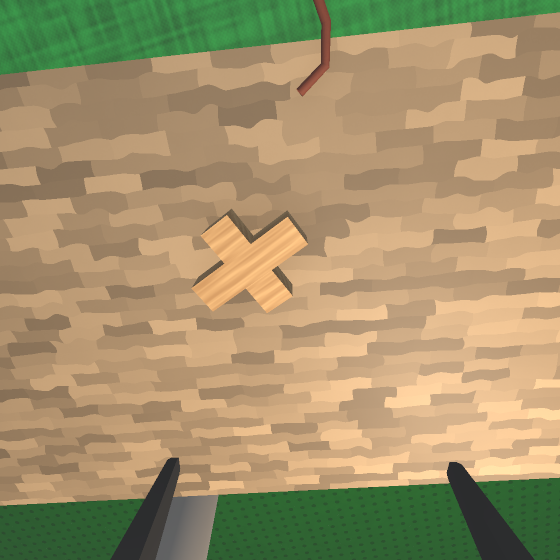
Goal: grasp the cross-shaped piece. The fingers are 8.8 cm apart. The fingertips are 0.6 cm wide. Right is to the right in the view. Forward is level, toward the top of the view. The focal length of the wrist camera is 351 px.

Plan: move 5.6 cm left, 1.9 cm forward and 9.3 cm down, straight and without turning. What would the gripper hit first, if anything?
Nothing

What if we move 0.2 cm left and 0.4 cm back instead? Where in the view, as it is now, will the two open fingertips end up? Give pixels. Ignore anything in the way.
(175, 472) and (440, 476)

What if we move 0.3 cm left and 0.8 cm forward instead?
(166, 445) and (441, 450)

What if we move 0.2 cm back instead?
(180, 467) and (446, 472)

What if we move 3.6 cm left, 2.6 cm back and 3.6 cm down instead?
(127, 435) and (321, 438)

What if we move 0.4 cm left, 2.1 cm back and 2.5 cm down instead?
(192, 448) and (402, 451)

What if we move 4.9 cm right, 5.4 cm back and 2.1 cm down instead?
(317, 513) and (518, 516)

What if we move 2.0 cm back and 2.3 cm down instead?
(200, 450) and (414, 454)
